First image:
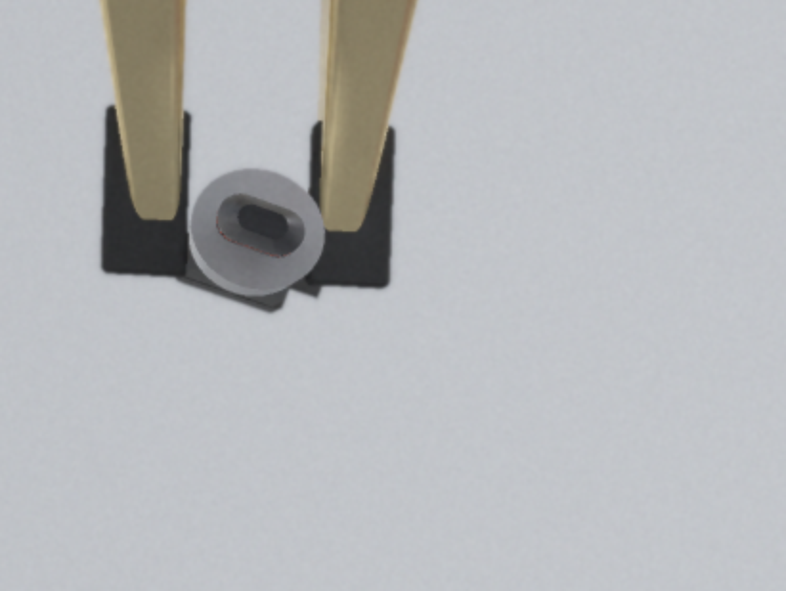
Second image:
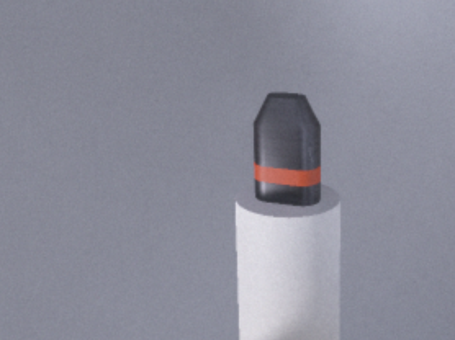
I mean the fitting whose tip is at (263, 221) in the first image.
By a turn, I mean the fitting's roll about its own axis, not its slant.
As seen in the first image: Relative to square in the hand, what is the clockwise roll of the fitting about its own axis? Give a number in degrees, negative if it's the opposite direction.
+17
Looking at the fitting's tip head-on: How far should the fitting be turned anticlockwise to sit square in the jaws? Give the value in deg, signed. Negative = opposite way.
+17
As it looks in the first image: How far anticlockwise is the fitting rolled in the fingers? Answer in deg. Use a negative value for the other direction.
-17
